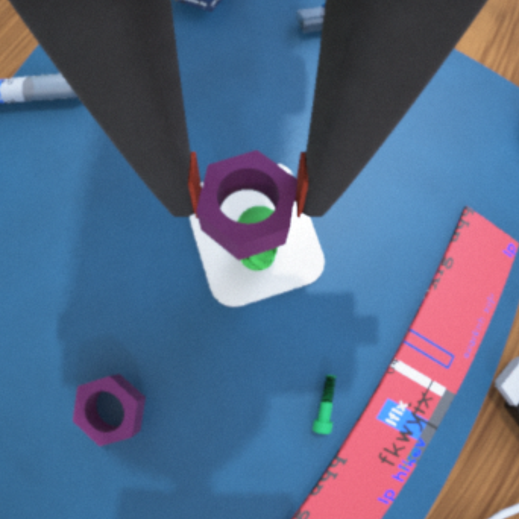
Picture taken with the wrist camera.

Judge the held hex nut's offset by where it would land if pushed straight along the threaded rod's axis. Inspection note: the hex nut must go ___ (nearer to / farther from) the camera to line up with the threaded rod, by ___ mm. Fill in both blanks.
Nearer to, 0.9 mm
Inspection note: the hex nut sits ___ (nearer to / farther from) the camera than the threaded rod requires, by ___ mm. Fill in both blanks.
Farther from, 0.9 mm
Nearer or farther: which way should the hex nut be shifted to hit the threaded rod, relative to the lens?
Nearer
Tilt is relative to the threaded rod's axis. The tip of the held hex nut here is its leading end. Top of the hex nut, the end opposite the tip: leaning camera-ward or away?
Away
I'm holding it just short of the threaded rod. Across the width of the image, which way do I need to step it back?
To the right.
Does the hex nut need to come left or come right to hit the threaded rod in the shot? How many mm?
Right, 4.0 mm
